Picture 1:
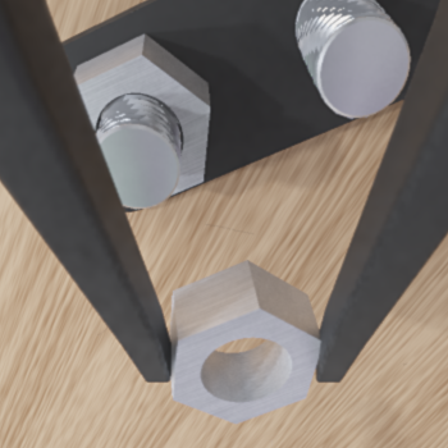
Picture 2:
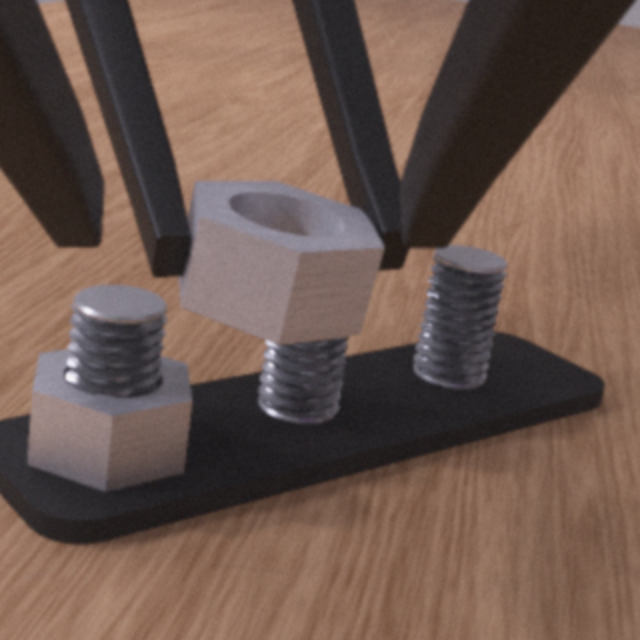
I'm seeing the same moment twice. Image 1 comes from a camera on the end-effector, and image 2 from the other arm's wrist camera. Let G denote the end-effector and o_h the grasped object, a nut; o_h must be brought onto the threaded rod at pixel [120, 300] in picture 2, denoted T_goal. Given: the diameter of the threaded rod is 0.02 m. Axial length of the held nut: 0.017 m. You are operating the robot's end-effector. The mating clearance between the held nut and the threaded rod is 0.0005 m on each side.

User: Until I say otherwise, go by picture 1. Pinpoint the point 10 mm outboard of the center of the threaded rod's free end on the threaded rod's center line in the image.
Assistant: (133, 190)
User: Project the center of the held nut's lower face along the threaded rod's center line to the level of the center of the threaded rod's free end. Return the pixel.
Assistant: (233, 290)
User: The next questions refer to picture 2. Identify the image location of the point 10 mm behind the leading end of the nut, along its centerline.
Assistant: (278, 249)
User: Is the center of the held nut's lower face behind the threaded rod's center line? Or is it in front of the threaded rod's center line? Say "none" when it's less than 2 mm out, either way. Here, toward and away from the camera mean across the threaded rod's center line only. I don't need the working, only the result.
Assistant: in front
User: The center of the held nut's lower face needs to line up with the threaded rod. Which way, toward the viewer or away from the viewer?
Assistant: away
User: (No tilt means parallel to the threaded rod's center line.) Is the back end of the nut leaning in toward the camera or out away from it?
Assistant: toward
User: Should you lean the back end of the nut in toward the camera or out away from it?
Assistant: away
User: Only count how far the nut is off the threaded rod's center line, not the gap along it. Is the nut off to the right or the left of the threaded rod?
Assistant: It's off to the right.
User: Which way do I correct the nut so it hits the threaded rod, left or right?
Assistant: left
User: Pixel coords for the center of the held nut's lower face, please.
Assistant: (266, 300)
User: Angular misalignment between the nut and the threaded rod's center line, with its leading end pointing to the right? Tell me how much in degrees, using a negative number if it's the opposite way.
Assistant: -5
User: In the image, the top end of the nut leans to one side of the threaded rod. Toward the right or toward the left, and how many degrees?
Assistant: Toward the right, 5°
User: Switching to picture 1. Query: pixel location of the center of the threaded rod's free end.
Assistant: (136, 169)
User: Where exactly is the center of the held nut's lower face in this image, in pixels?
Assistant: (236, 321)
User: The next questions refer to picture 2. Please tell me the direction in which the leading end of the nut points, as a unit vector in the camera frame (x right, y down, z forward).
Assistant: [-0.21, 0.91, 0.35]
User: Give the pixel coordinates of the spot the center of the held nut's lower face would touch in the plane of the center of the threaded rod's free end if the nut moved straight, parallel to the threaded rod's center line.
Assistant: (257, 368)
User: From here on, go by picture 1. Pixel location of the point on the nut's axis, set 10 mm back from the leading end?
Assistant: (242, 350)
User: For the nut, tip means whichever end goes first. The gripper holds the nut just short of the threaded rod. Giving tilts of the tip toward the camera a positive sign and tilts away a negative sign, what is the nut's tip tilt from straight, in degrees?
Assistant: +4°
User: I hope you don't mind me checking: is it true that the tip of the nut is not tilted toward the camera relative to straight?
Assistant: No
